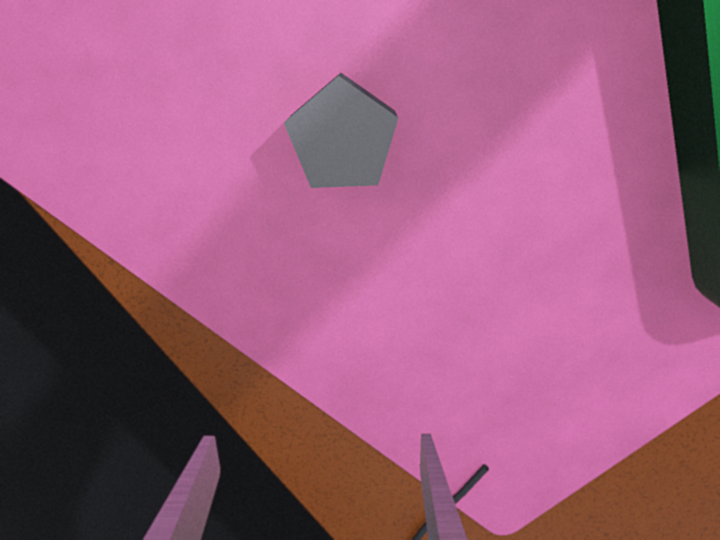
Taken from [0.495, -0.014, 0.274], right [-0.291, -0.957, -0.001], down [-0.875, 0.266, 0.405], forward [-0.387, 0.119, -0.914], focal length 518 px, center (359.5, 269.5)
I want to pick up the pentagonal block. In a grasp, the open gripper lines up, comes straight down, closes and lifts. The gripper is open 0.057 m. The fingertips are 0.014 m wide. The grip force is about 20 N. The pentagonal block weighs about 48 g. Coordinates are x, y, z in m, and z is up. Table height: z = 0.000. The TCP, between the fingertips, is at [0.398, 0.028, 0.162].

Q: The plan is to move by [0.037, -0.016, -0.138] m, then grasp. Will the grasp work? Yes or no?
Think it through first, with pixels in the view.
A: Open fingertips: [288, 185] and [404, 184]
Their height above the table: 0.023 m
Way in: clear.
The fingers overlap it by 0.006 m from their tips.
Width at the pads: 0.036 m
Once gripped, the pads press on it about 20° from head-on.
Weight: about 48 g
Center of mass: [342, 134], 0.020 m horizontally from the middle of where it's gripped
The pads can hold that.
Answer: Yes
